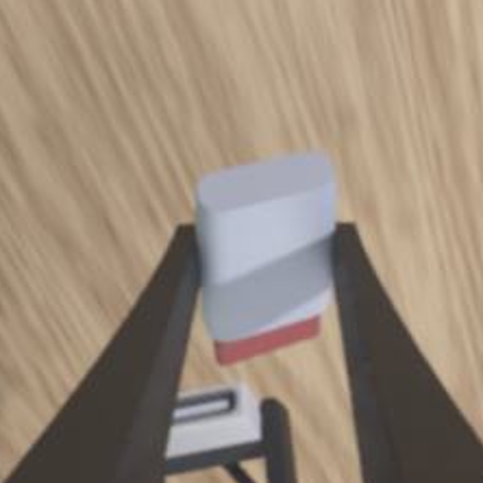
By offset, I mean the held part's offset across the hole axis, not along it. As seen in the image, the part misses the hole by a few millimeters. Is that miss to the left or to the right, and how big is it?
To the right, 19 mm
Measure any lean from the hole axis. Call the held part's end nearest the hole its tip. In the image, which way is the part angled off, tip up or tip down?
Tip down
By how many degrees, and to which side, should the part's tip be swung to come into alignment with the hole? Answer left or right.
13.0 degrees, right
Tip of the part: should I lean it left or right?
Right.
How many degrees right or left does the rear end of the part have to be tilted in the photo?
13.0° left.
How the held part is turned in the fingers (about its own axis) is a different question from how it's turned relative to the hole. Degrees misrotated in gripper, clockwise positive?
-19.2°
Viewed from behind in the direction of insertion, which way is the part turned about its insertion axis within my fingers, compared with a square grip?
Anticlockwise
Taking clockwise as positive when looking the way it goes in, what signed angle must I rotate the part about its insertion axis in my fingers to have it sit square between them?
19.2°
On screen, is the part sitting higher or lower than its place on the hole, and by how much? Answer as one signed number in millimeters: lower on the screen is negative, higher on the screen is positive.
+9 mm
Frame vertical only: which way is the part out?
Toward the top
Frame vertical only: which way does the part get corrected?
Toward the bottom
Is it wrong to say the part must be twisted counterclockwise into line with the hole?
Yes
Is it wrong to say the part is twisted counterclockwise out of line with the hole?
No
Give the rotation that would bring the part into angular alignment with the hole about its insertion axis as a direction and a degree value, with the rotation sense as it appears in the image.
clockwise 17.0 deg
